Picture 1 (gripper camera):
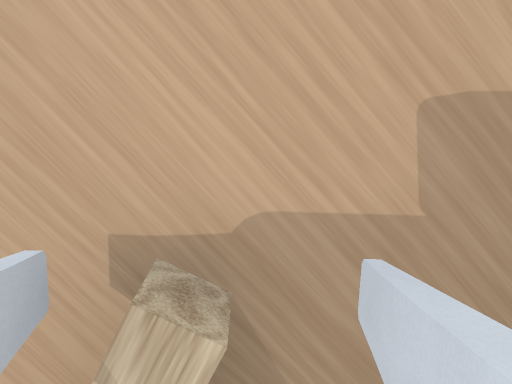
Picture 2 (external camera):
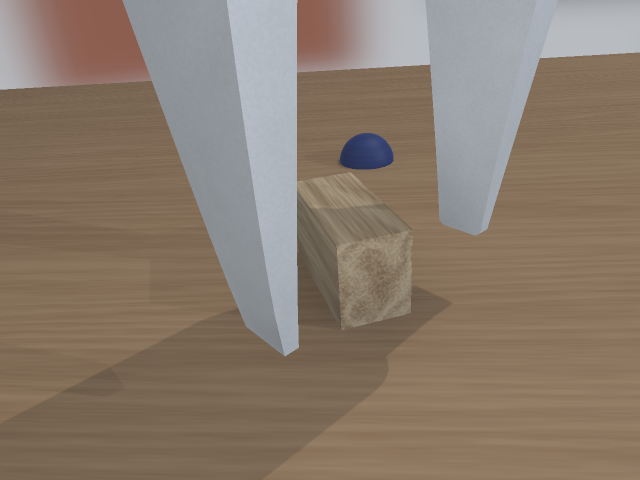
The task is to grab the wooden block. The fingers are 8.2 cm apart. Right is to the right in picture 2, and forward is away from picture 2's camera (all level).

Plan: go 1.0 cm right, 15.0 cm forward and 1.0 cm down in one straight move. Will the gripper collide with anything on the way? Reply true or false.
true
